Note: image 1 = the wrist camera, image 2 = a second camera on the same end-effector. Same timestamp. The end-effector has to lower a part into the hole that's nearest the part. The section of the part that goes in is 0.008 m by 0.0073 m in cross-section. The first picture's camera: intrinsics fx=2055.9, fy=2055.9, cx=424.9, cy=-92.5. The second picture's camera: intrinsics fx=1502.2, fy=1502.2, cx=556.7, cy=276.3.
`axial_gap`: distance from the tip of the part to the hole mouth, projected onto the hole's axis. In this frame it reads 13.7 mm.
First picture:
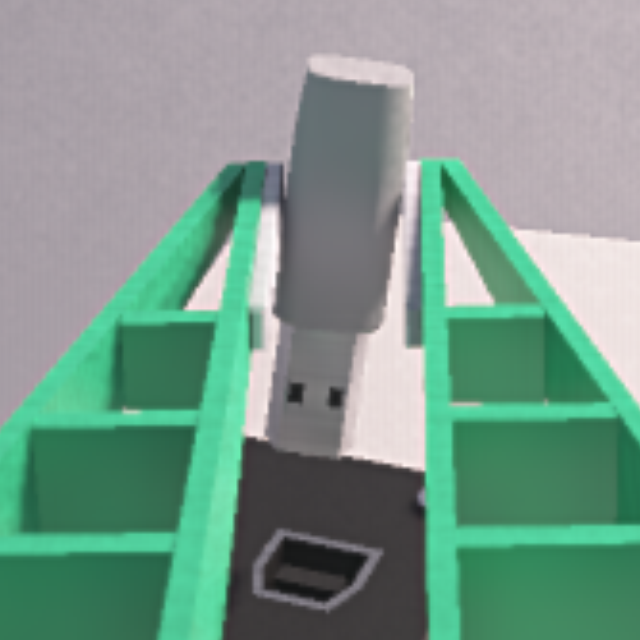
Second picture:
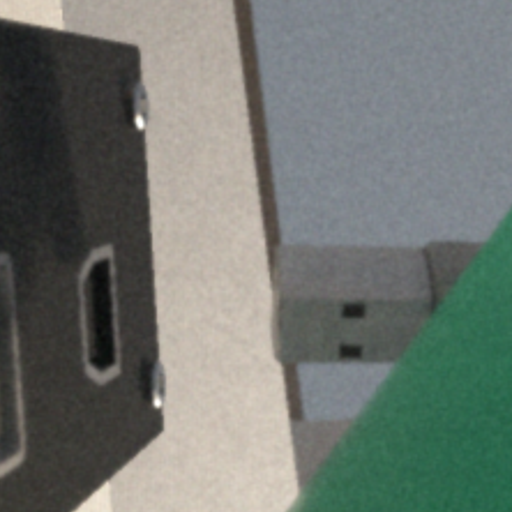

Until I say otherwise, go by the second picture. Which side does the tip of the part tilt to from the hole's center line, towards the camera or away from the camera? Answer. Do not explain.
Towards
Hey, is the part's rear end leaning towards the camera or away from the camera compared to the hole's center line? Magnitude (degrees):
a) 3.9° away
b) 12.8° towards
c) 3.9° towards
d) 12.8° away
d
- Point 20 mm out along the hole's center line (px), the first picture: (307, 379)
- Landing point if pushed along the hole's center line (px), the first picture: (310, 570)
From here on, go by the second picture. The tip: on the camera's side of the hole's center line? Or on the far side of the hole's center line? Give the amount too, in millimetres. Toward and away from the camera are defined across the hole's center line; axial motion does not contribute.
0.0 mm
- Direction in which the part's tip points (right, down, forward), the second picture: [-0.97, -0.01, -0.25]
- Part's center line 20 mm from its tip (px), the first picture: (338, 226)
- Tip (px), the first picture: (308, 440)
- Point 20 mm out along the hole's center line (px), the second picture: (354, 306)
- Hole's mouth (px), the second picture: (99, 316)
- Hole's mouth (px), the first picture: (310, 570)
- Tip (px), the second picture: (275, 309)
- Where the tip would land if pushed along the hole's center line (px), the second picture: (99, 316)
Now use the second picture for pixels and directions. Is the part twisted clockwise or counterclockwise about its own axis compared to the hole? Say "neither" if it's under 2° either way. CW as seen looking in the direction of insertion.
Counterclockwise
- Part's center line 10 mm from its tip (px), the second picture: (401, 310)
